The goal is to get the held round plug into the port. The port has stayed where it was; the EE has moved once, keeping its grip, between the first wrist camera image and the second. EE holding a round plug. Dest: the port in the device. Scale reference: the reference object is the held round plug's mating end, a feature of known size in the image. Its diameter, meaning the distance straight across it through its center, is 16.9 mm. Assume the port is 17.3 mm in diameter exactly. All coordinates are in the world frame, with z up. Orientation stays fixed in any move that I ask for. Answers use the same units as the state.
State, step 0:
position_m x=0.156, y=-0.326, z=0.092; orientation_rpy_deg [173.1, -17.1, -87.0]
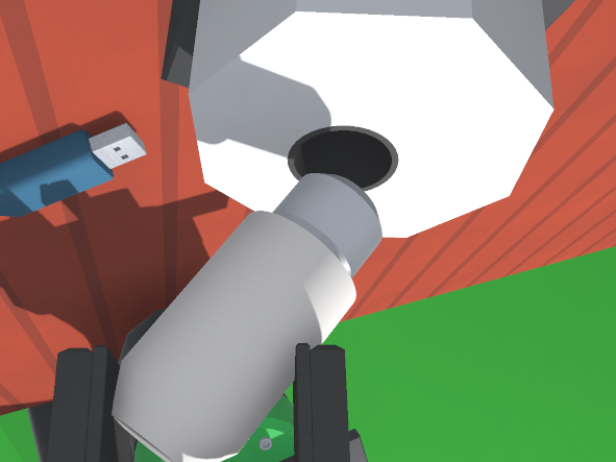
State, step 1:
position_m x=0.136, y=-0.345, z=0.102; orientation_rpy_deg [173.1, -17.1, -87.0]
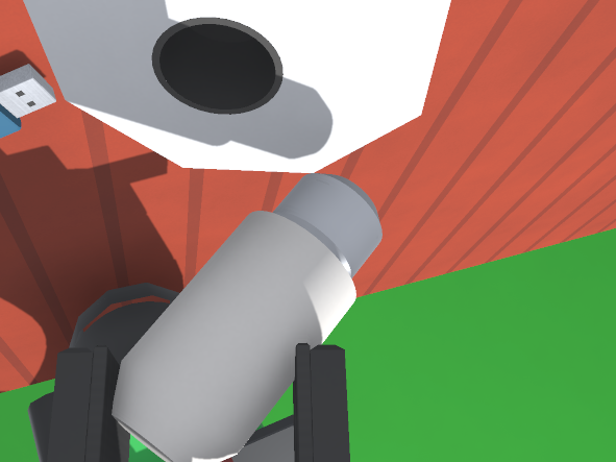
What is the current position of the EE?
x=0.136, y=-0.345, z=0.102
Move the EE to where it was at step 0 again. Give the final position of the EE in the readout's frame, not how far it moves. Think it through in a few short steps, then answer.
Now at x=0.136, y=-0.345, z=0.102
Move by x=0.020, y=0.019, z=-0.010
x: 0.136 + 0.020 = 0.156
y: -0.345 + 0.019 = -0.326
z: 0.102 - 0.010 = 0.092
Answer: x=0.156, y=-0.326, z=0.092
